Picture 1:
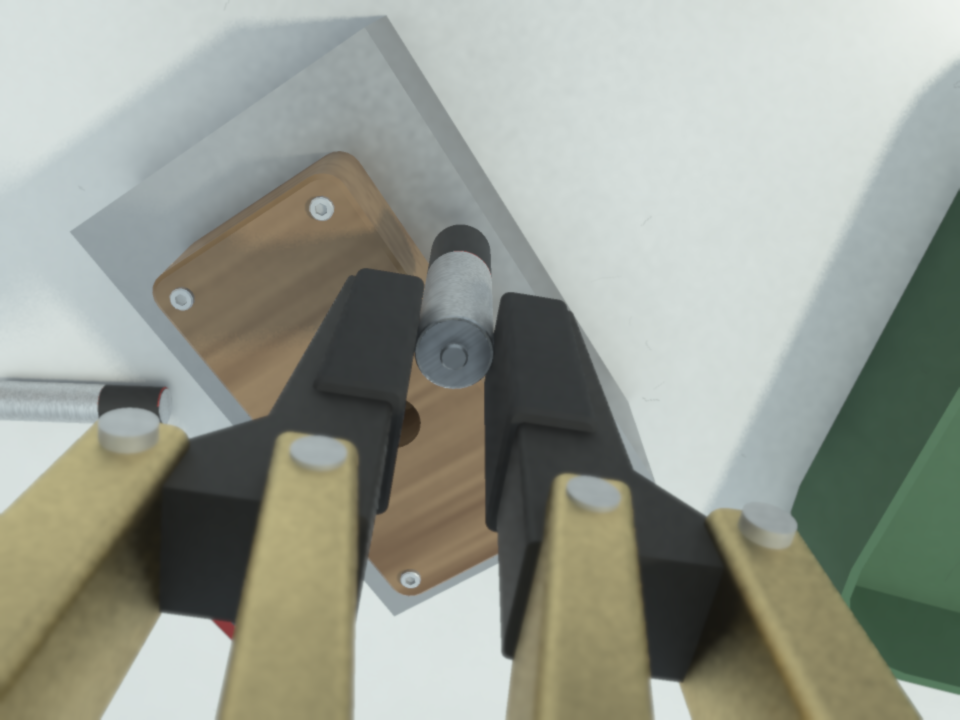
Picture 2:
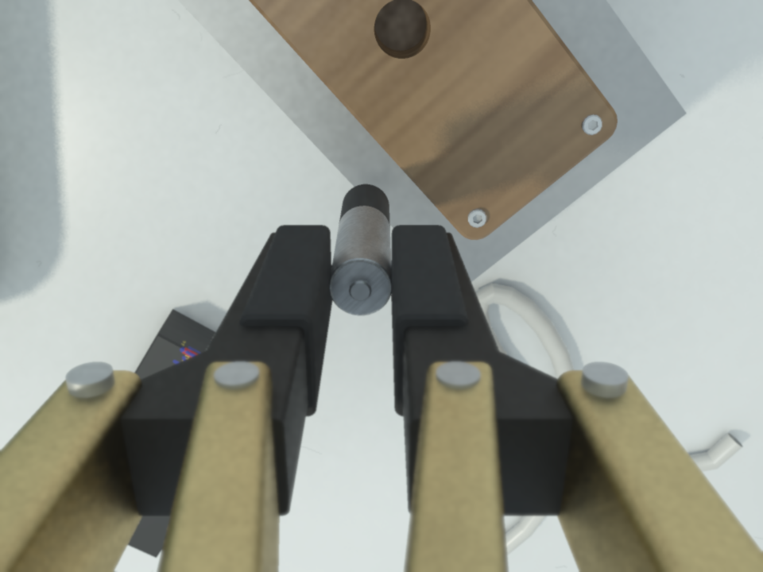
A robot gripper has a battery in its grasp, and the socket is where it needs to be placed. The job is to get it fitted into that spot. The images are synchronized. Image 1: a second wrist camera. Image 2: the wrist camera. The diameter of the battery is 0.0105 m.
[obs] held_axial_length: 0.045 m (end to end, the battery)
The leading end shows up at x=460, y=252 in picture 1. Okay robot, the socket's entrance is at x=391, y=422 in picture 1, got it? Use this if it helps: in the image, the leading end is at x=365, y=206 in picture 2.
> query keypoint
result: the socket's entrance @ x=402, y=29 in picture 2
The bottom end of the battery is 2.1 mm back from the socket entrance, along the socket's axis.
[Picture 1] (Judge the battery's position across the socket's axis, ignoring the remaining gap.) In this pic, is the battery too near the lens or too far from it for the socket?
Too near
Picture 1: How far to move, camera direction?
37 mm away from the camera.
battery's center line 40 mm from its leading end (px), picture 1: x=455, y=342
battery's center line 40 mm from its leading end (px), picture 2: x=361, y=278
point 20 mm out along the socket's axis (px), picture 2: x=405, y=37
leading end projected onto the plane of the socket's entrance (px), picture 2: x=366, y=203
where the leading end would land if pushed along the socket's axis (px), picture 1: x=461, y=249
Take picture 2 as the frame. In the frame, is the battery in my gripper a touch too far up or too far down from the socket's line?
down
